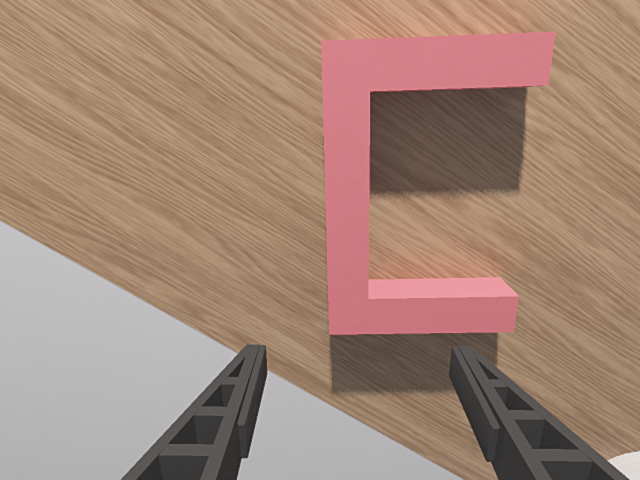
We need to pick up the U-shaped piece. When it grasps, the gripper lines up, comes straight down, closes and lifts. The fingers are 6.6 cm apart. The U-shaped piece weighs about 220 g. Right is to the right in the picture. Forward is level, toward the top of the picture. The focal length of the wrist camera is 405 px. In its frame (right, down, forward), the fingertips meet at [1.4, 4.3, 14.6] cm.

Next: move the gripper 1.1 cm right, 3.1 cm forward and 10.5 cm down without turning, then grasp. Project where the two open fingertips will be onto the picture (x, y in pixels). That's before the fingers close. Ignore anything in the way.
[310, 206] and [424, 206]

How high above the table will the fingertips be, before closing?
2.2 cm

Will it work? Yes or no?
Yes

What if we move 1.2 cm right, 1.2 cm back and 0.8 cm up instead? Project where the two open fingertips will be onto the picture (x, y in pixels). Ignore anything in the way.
[298, 401] and [486, 403]

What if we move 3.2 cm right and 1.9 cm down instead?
[352, 332] and [516, 333]

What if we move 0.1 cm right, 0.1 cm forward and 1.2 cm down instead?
[273, 338] and [443, 339]
